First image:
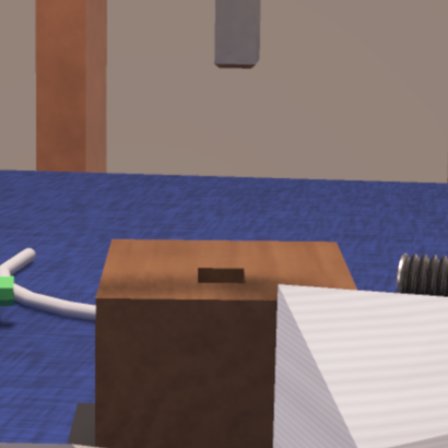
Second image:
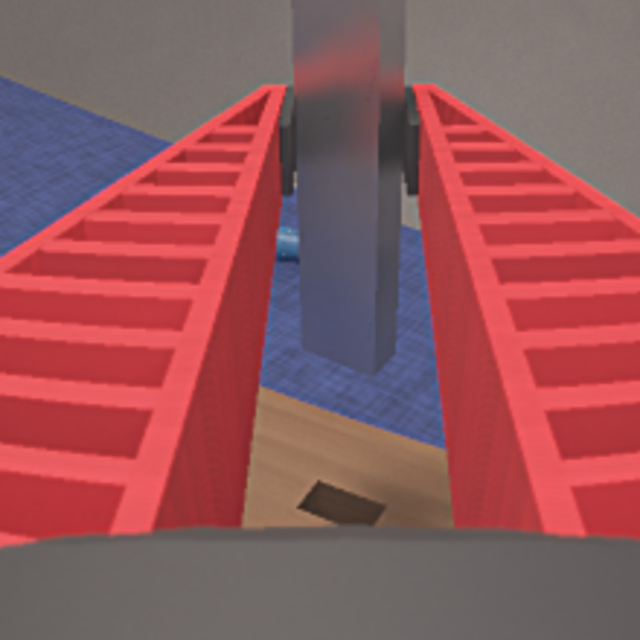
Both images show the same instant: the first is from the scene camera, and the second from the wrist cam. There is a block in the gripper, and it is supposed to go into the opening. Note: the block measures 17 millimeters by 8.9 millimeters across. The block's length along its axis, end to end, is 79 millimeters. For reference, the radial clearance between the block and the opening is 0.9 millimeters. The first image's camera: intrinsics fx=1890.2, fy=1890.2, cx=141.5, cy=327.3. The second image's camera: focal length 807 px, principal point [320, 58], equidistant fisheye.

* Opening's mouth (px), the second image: [341, 507]
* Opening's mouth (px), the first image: [221, 275]
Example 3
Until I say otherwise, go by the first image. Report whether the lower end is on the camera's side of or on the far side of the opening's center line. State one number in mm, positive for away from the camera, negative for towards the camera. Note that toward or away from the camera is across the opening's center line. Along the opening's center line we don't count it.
-0.1
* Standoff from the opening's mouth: 46.4 mm
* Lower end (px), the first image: [237, 66]
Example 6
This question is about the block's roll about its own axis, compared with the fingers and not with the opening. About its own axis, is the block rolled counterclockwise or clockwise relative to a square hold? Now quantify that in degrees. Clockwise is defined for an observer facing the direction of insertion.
32 degrees clockwise
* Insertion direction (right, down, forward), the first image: [-0.01, 0.98, 0.21]
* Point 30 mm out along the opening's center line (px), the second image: [341, 420]
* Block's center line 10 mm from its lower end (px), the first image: [238, 19]
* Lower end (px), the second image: [348, 355]
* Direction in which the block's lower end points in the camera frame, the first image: [-0.01, 0.98, 0.21]
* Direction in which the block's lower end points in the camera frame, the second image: [0.02, 0.95, 0.31]
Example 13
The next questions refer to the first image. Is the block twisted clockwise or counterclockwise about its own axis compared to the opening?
Clockwise
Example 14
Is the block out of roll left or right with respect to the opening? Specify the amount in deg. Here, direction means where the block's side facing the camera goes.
4 degrees left
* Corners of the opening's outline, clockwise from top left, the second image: [318, 480], [387, 505], [367, 536], [296, 507]
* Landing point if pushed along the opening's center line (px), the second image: [347, 499]
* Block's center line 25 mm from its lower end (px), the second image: [349, 254]
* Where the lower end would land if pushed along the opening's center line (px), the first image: [233, 275]
